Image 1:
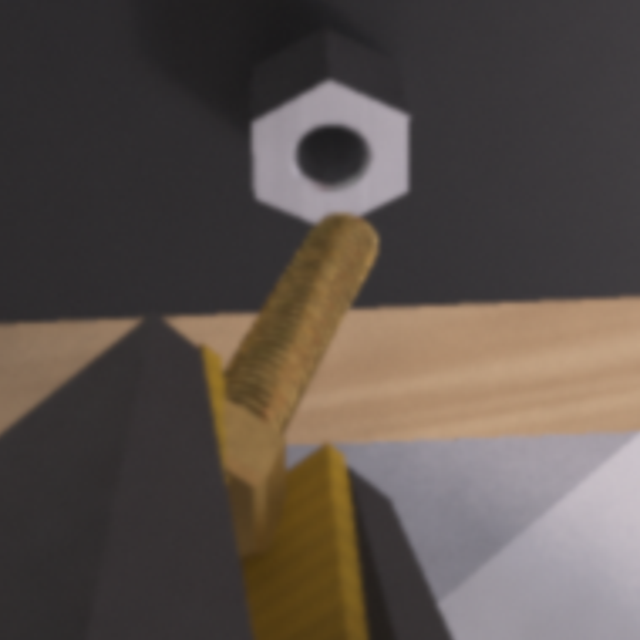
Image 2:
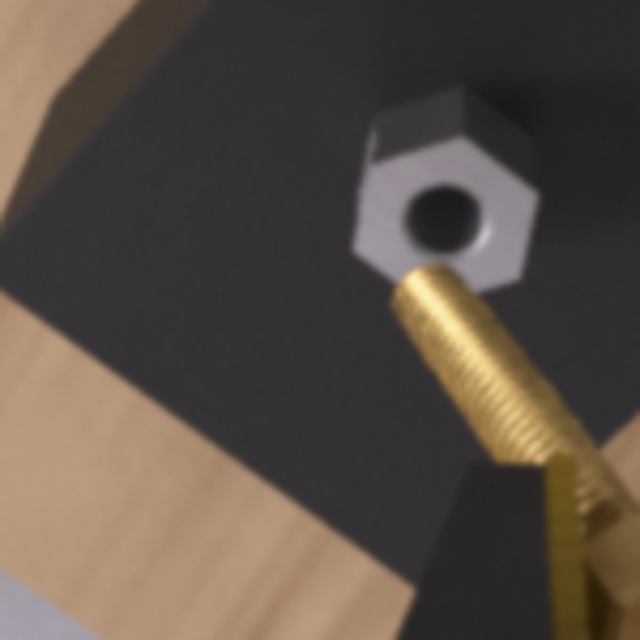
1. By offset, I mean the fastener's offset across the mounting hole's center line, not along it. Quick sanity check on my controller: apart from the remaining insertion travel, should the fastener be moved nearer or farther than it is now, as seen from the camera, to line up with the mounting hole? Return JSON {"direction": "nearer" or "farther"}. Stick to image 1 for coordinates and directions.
{"direction": "nearer"}
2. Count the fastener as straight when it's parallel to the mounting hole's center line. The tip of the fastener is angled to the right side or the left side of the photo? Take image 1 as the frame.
It is angled to the right side.
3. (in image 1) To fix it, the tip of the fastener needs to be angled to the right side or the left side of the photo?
It needs to be angled to the left side.
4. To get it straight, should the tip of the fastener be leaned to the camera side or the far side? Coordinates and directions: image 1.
Lean it 15° to the camera side.
